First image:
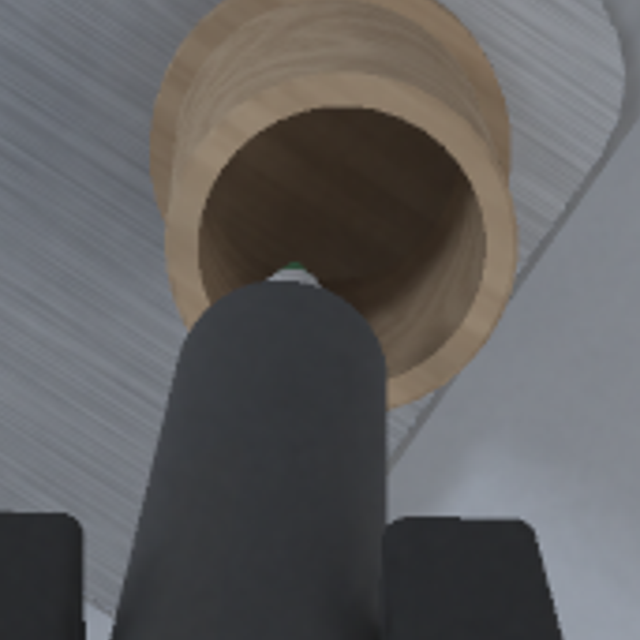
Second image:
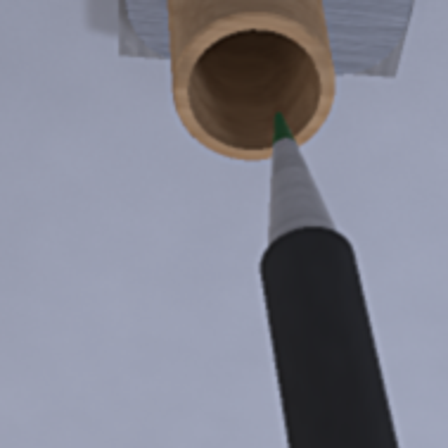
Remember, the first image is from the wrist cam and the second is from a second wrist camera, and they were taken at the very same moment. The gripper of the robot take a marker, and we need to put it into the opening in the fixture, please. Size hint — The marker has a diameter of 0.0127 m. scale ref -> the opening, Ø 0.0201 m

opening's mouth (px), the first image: [341, 248]
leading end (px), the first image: [295, 271]
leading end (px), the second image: [278, 116]
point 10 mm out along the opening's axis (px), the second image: [260, 138]
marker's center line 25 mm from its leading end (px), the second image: [302, 238]
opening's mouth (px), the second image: [254, 93]
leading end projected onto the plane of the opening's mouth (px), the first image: [294, 247]
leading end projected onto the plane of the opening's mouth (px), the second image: [274, 83]
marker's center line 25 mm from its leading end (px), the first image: [284, 363]
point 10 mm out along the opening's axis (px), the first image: [345, 281]
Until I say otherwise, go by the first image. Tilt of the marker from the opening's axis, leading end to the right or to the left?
right
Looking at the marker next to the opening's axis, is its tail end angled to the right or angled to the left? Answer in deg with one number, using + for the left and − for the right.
2
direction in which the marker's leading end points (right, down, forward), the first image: [0.06, -0.27, 0.96]
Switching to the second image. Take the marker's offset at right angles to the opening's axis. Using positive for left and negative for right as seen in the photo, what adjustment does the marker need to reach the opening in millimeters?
+3.1 mm
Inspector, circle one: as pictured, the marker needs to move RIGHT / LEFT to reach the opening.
Left
